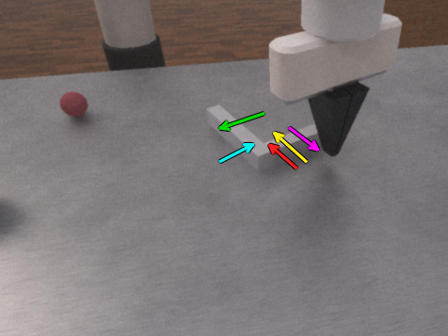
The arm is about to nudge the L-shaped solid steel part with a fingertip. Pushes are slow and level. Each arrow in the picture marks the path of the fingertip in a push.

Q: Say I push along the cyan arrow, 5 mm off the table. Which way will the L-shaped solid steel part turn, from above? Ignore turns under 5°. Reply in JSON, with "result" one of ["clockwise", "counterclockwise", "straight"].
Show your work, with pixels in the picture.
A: The push goes from [220, 161] to [252, 144].
In the picture, it goes mostly right.
The center of mass is at [258, 138].
The push's line passes through the center of mass.
Pushing right, through the center of mass, slides it with almost no turn.
Answer: {"result": "straight"}
